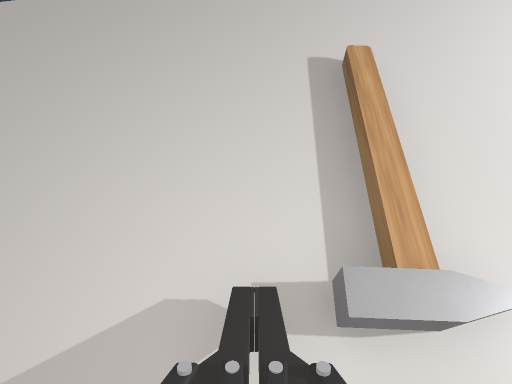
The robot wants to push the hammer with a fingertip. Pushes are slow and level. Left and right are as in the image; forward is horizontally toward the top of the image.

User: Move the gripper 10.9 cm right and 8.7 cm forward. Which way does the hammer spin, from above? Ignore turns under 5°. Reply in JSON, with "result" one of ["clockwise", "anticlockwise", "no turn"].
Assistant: {"result": "clockwise"}

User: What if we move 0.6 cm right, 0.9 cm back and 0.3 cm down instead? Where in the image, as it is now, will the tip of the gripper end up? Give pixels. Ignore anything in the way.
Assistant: [265, 323]
